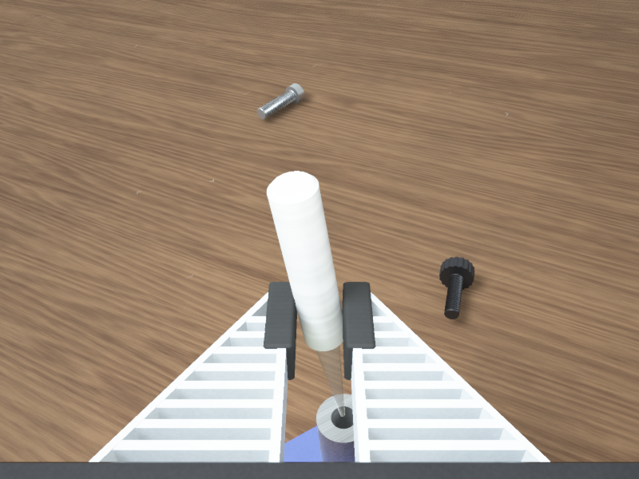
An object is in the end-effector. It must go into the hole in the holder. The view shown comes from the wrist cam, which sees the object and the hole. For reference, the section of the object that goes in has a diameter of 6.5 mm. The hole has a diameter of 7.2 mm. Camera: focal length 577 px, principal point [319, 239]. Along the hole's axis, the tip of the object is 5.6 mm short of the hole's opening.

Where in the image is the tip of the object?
[342, 414]
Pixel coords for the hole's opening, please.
[343, 417]
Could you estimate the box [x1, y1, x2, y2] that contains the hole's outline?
[331, 406, 356, 428]
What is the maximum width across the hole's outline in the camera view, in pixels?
25 px
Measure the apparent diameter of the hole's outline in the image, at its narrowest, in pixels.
22 px
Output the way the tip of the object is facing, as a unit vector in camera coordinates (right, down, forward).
[0.15, 0.75, 0.65]
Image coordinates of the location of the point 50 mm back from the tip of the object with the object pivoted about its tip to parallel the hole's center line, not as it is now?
[332, 284]
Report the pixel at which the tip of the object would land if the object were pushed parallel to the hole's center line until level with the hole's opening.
[343, 425]
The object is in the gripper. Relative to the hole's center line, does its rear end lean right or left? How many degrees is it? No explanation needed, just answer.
Left, 4°
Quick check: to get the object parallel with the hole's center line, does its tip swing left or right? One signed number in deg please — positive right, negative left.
-4
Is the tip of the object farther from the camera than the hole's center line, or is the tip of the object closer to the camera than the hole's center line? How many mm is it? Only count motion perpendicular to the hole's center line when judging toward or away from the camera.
Closer, 2.6 mm
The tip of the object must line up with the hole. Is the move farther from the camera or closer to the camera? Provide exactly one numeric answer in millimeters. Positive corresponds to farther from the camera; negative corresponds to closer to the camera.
2.6
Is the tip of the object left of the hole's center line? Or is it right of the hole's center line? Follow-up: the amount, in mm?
Left, 0.2 mm
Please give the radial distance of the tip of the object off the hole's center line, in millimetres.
2.7 mm
